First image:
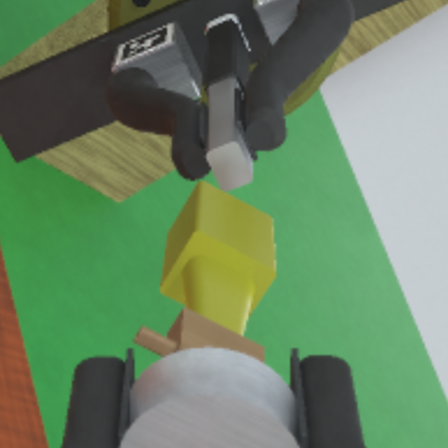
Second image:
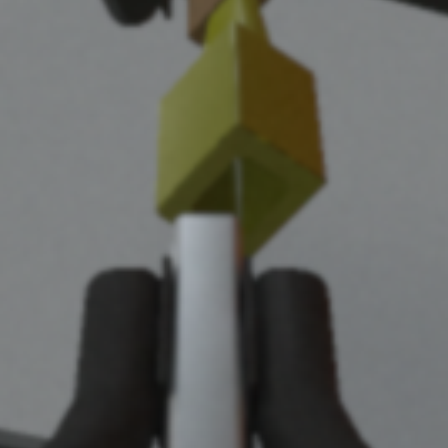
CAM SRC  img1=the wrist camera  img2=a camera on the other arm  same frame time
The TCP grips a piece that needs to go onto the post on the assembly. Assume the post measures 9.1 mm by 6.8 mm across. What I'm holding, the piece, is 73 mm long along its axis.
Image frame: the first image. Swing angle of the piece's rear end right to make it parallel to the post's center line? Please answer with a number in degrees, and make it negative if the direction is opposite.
1

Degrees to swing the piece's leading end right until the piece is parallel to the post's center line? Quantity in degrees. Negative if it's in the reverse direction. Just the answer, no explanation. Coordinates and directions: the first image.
-1

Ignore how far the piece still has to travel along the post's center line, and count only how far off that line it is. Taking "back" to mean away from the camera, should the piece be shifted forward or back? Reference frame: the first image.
forward

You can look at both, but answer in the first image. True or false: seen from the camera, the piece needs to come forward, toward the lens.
True

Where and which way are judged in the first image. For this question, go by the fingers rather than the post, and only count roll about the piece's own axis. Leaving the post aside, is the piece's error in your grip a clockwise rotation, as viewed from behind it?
Yes

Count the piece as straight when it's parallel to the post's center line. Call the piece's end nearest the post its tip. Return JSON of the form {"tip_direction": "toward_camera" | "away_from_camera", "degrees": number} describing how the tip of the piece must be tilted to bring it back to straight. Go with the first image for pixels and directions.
{"tip_direction": "toward_camera", "degrees": 3}

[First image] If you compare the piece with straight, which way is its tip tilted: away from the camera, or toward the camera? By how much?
Away from the camera, 3 degrees

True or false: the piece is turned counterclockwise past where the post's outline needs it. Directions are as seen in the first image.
True

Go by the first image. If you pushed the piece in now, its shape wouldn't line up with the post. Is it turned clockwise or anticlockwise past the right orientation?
It's turned anticlockwise past it.

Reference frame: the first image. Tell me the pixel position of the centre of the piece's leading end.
[219, 227]

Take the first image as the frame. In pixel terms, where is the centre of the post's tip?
[229, 166]

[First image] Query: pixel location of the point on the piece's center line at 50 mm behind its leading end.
[214, 372]

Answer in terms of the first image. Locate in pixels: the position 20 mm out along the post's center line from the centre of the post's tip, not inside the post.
[230, 214]

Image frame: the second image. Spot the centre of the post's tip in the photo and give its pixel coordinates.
[207, 253]

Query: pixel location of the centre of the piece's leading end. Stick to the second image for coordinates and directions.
[240, 198]

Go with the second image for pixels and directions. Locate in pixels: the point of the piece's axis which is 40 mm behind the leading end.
[233, 15]

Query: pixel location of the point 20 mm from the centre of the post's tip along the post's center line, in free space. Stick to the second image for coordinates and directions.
[207, 148]

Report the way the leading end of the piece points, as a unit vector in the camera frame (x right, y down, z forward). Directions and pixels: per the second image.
[0.00, 0.57, -0.82]

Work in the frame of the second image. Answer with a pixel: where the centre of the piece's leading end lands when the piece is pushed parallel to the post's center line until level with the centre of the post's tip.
[243, 282]

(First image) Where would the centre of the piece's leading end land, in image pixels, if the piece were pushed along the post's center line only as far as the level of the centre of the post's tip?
[219, 189]

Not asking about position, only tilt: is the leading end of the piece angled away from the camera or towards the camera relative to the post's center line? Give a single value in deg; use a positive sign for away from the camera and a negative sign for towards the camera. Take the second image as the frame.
3

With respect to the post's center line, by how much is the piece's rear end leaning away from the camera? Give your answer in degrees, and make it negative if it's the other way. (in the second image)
-3
